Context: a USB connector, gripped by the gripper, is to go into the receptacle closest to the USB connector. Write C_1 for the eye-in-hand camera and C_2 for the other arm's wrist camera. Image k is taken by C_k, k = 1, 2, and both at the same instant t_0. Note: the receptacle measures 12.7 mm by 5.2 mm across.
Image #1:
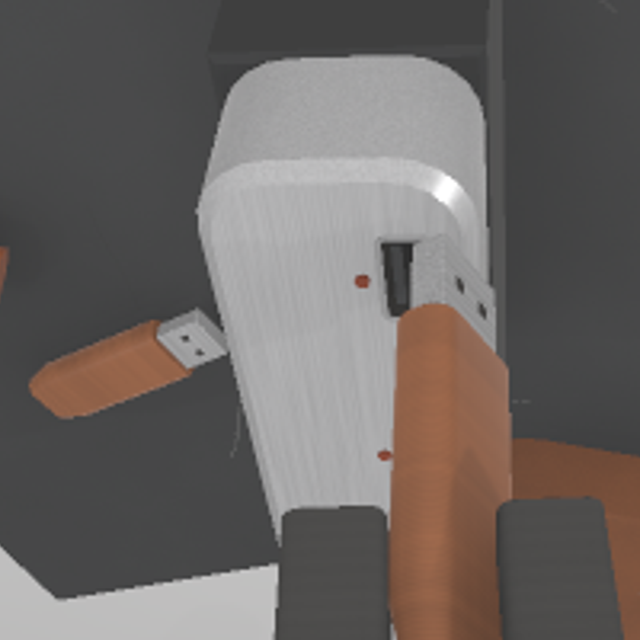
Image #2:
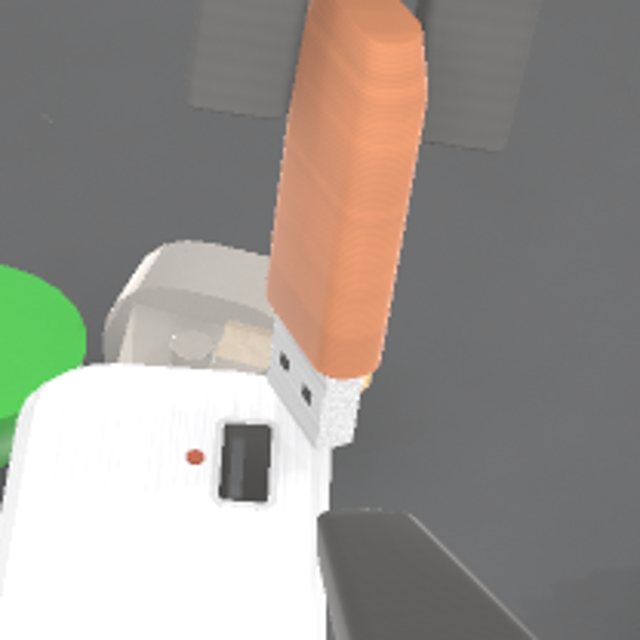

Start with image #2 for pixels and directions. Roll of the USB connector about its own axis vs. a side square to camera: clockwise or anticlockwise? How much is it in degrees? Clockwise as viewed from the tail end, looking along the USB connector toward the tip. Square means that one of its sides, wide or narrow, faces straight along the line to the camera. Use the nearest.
Anticlockwise, 32 degrees
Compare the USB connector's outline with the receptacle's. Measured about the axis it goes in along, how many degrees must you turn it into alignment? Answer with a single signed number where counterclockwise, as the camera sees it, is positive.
-28 degrees
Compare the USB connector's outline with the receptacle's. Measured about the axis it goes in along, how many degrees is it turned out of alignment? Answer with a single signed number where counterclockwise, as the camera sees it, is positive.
+28 degrees
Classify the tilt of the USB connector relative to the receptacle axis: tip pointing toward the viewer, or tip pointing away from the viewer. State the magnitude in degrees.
Away, 4 degrees
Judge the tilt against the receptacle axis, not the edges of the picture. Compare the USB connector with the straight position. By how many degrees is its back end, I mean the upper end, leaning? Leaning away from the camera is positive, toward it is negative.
-4°
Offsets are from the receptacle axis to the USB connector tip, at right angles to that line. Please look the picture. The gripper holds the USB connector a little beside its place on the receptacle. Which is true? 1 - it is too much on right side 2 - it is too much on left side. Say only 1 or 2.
1
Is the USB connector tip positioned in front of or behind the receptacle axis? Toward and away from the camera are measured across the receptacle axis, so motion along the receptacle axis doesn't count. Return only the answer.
Behind
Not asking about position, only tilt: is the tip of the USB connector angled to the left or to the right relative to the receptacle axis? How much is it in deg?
Left, 2 degrees
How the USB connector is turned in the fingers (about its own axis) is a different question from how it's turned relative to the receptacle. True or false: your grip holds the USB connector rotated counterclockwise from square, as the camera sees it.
True
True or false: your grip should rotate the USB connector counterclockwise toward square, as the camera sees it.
False
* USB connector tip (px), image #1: (454, 268)
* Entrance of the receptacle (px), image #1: (405, 279)
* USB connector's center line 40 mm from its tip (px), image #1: (452, 561)
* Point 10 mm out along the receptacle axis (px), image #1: (400, 338)
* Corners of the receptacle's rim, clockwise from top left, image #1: (380, 241), (424, 240), (429, 316), (388, 316)
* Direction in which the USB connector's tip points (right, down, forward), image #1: [0.05, -0.82, 0.57]
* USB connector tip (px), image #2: (308, 411)
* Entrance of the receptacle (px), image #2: (245, 462)
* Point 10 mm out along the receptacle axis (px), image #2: (250, 389)
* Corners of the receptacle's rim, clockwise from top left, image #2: (224, 422), (272, 425), (267, 503), (218, 500)
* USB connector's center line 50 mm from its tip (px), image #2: (368, 25)
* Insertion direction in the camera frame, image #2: [0.00, 0.76, 0.64]
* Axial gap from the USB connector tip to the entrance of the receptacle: 3.4 mm
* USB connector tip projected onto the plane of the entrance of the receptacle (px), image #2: (306, 435)
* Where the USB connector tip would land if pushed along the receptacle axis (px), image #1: (455, 248)
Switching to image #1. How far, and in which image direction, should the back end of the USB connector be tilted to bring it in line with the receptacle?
3° to the left
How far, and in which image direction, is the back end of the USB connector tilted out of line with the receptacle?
3° to the right
